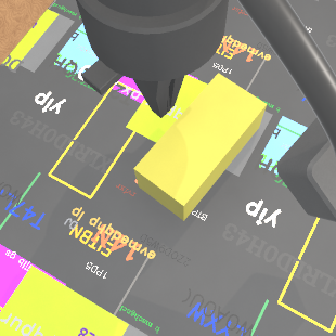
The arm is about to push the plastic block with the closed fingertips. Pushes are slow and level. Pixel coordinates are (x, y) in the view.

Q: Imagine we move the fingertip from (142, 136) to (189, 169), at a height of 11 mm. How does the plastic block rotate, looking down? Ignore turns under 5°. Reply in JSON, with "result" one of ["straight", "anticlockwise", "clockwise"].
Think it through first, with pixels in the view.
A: In the view, it goes mostly right.
The center of mass is at (201, 146). Projected to the push's height, it's at (200, 150).
The push's line passes below the center of mass.
Pushing right, below the center of mass, turns it counterclockwise.
Answer: {"result": "anticlockwise"}
